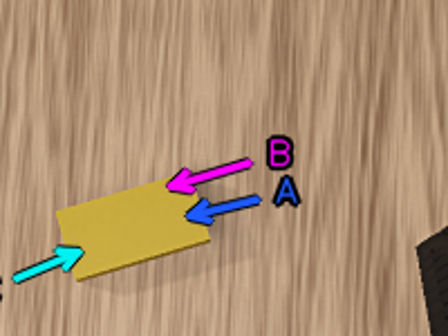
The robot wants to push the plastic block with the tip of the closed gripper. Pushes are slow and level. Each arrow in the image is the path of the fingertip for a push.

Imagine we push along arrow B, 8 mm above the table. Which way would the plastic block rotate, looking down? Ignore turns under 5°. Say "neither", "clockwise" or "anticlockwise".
anticlockwise

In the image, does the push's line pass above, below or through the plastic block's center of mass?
Above it

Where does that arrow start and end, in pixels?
From (248, 163) to (171, 186)
